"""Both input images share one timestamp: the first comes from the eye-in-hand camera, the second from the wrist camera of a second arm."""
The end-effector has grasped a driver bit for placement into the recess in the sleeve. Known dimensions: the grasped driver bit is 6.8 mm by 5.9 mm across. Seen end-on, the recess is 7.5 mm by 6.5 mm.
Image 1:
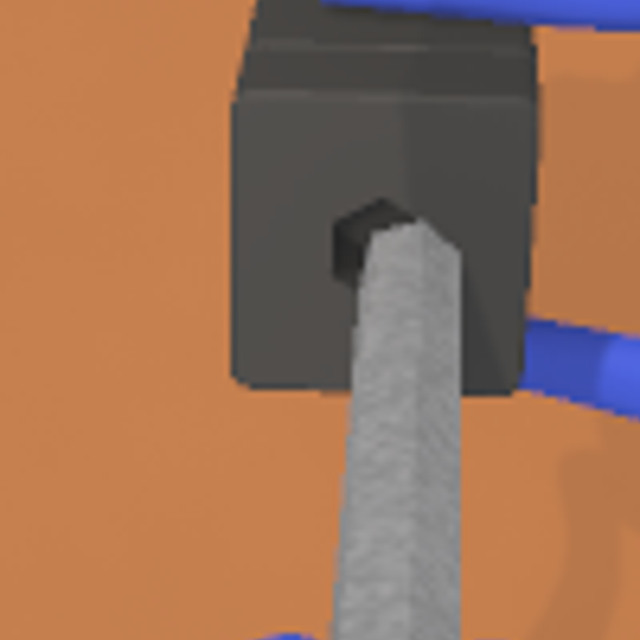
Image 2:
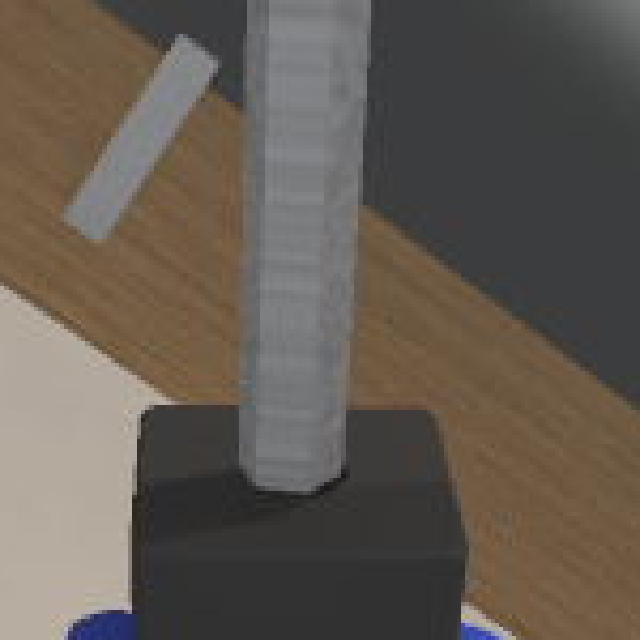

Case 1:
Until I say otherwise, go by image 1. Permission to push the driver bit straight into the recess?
No. Twist the driver bit 12° anticlockwise, as seen from its back end. Shift the driver bit 2 mm to the left. Then push it straight in.
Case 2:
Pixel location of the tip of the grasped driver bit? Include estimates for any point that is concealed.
(410, 265)
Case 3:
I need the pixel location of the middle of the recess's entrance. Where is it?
(380, 251)
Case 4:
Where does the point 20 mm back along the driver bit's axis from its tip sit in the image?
(404, 397)
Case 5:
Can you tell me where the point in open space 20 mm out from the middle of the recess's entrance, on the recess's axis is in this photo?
(371, 381)
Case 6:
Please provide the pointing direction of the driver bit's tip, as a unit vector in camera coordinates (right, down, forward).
[0.07, -0.56, 0.82]
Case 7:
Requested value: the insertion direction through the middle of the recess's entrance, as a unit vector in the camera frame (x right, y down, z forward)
[0.07, -0.56, 0.82]
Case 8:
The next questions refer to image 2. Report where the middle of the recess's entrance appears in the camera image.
(294, 472)
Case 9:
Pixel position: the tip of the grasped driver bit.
(289, 472)
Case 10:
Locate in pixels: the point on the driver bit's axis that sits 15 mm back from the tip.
(298, 250)
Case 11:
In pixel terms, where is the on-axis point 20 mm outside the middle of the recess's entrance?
(307, 173)
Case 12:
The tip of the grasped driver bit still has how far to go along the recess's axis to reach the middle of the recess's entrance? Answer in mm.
1 mm
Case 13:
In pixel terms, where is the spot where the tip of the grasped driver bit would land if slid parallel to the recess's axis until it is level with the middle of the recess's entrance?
(288, 487)
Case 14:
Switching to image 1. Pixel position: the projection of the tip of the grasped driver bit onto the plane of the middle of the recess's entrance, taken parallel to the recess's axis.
(410, 258)
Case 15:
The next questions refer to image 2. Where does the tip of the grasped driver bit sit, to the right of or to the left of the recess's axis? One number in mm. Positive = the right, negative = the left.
0
